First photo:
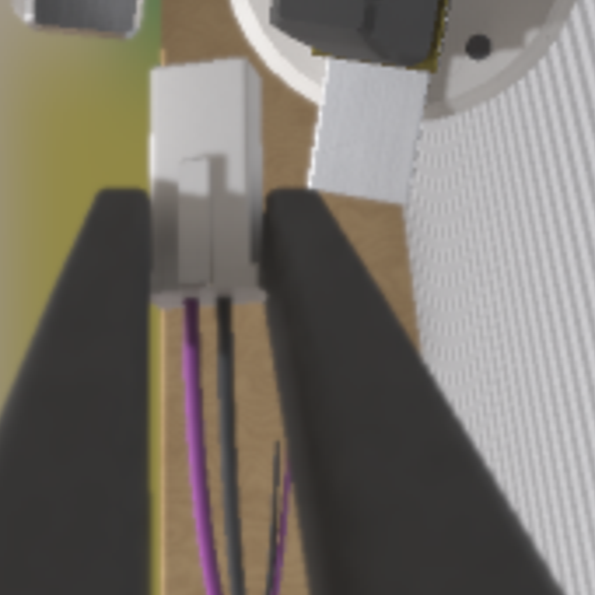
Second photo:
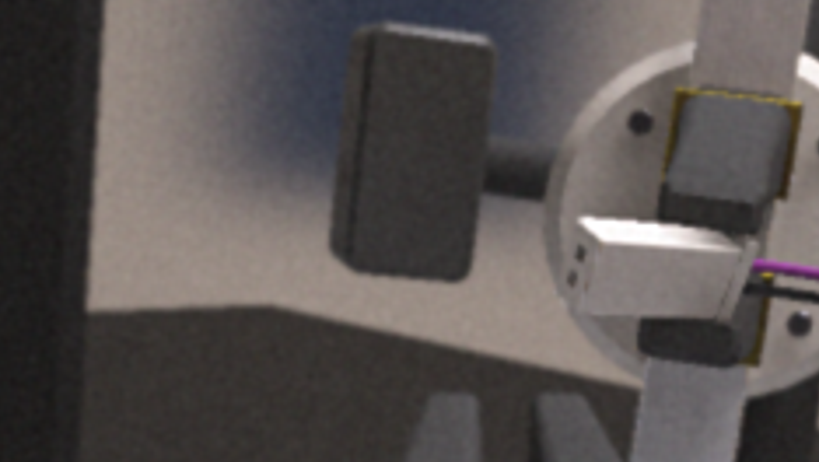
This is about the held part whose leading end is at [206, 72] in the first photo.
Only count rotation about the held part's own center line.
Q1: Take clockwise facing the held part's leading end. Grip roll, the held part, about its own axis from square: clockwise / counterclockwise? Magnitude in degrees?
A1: clockwise, 18.4 degrees

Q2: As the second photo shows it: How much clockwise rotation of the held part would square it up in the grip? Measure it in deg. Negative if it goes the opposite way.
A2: -18.4
